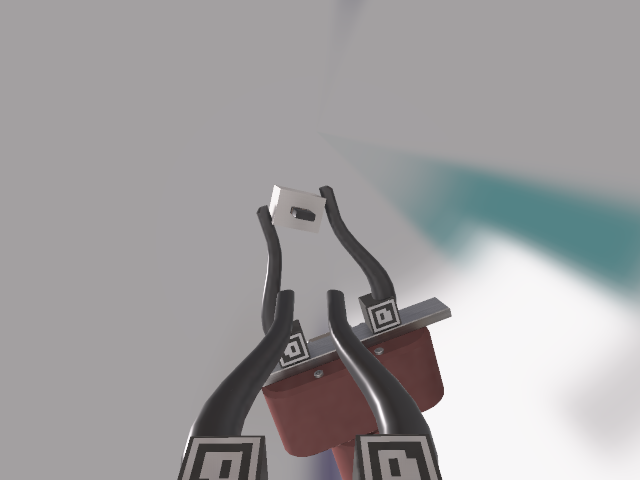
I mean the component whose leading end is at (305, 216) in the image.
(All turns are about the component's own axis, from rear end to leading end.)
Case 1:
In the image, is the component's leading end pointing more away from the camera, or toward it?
Toward
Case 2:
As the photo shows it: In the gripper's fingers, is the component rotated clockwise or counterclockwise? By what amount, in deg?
31° clockwise
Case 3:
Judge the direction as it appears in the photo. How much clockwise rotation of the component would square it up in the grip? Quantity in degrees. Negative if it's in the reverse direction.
-31
